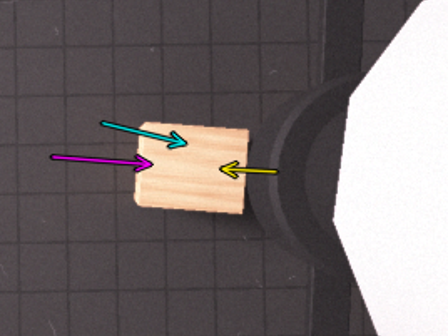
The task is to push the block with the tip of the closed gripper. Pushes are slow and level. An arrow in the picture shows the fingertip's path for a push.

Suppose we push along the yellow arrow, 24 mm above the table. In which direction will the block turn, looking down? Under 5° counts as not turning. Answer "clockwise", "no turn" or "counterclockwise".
no turn

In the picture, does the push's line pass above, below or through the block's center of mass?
Through it

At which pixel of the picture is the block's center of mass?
[187, 167]

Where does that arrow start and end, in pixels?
From [276, 171] to [222, 169]
